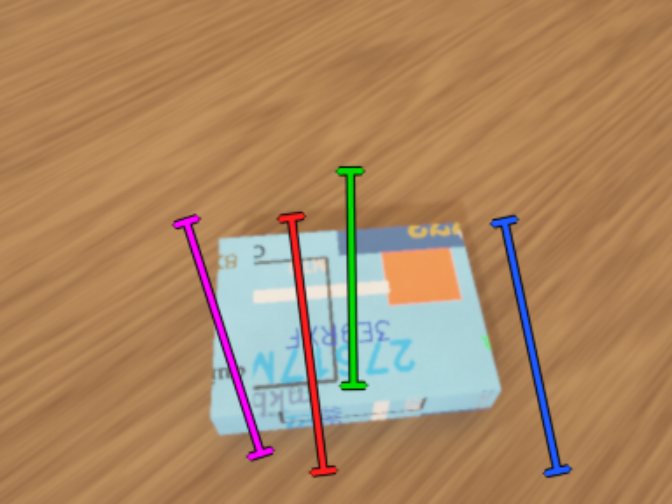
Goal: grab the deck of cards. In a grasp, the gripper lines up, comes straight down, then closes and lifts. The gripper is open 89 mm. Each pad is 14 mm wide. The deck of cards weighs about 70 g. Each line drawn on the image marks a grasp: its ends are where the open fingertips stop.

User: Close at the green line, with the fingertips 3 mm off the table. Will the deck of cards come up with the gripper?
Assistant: No.
